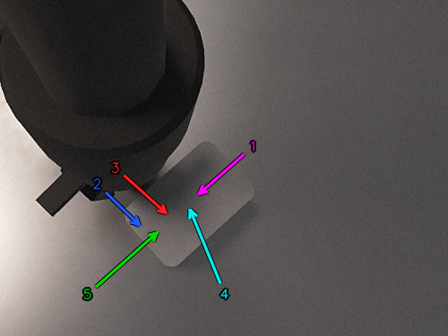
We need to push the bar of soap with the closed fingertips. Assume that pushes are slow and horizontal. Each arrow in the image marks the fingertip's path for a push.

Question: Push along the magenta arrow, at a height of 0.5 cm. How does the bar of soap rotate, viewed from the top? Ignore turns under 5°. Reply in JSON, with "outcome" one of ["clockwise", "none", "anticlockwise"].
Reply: {"outcome": "none"}
